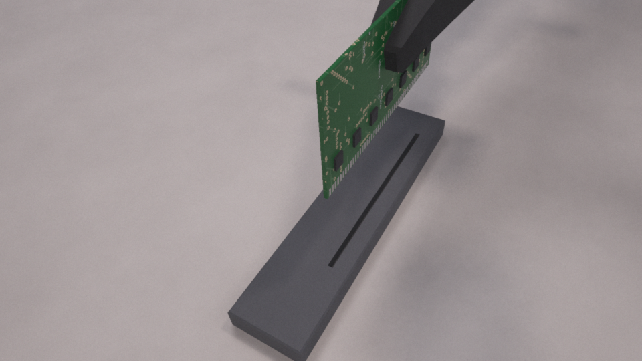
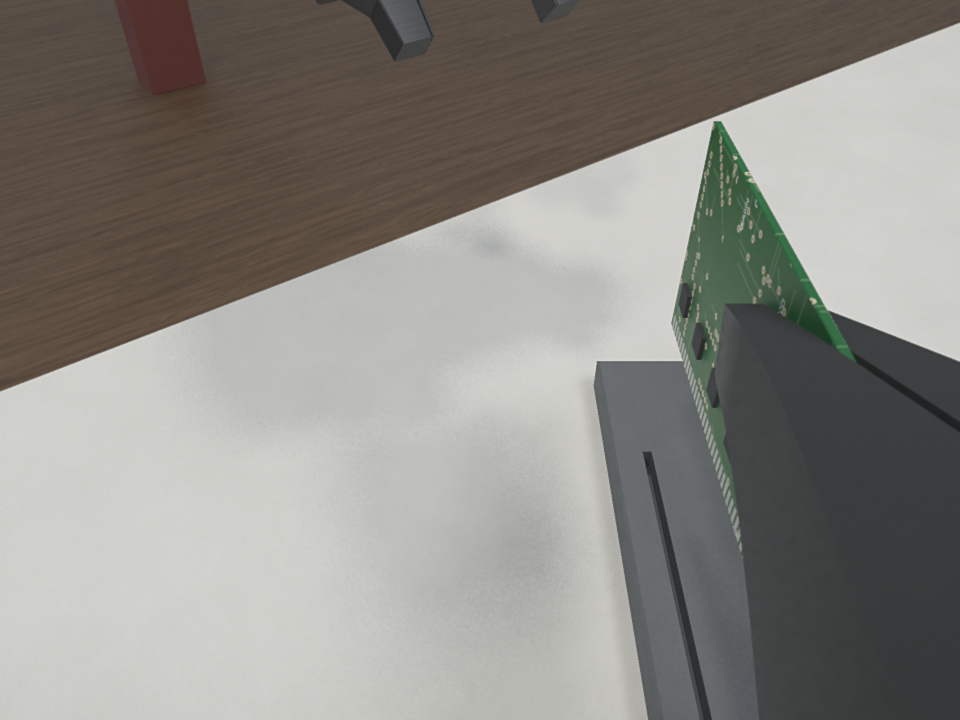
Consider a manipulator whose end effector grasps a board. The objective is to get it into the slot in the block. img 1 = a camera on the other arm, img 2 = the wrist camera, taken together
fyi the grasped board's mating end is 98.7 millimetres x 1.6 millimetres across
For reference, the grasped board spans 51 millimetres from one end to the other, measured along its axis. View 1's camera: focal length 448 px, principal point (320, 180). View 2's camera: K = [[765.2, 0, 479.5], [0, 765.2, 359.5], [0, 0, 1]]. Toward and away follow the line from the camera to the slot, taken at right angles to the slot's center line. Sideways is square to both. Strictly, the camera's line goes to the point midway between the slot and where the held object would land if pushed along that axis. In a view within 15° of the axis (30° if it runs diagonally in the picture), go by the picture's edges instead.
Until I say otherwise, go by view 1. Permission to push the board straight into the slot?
Yes. It's lined up and straight, so push it straight in.
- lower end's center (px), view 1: (383, 121)
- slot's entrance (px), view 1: (379, 191)
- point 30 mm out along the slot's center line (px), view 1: (382, 147)
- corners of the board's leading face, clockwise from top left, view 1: (423, 66), (426, 67), (331, 194), (327, 193)
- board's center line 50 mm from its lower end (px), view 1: (391, 8)
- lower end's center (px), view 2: (723, 485)
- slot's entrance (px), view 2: (682, 614)
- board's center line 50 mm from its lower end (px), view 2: (795, 266)
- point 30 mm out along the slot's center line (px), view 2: (708, 535)
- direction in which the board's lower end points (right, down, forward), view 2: [0.00, 0.75, 0.66]
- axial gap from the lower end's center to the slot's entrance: 45.2 mm
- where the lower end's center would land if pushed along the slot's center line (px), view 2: (682, 612)
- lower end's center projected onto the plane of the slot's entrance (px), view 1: (379, 192)
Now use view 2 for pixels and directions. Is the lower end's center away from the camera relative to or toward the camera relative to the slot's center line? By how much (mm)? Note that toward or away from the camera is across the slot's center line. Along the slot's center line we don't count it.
away, 0.3 mm
